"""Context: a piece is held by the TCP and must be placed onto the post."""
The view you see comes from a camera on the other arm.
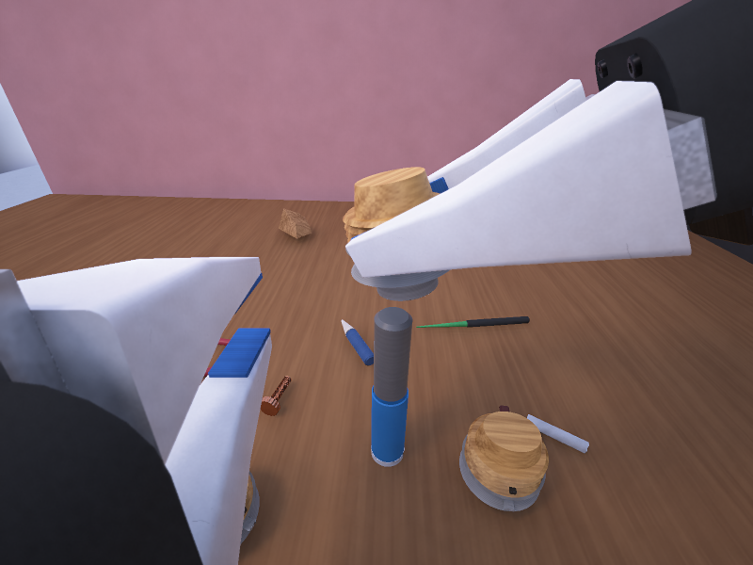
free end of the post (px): (393,315)
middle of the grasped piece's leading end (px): (407,285)
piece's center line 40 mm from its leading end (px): (392,191)
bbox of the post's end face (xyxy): [378, 306, 408, 324]
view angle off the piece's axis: 63°
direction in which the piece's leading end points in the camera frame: [0.18, 0.88, 0.44]
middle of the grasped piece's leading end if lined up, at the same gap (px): (395,278)
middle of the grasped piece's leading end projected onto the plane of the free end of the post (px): (404,323)
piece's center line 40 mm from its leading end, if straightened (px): (413,192)

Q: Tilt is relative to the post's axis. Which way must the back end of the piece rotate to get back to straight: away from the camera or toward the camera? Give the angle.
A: Toward the camera, 4°

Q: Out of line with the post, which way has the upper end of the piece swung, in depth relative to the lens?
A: Away from the lens

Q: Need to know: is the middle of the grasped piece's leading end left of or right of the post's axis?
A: right

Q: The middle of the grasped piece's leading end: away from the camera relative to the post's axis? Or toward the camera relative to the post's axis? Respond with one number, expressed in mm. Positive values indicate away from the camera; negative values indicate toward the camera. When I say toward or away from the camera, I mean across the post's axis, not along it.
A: -5.5

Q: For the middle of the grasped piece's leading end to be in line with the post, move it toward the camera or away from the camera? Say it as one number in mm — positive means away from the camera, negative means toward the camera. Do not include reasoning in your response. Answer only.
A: 5.5

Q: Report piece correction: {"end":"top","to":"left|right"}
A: {"end":"top","to":"right"}
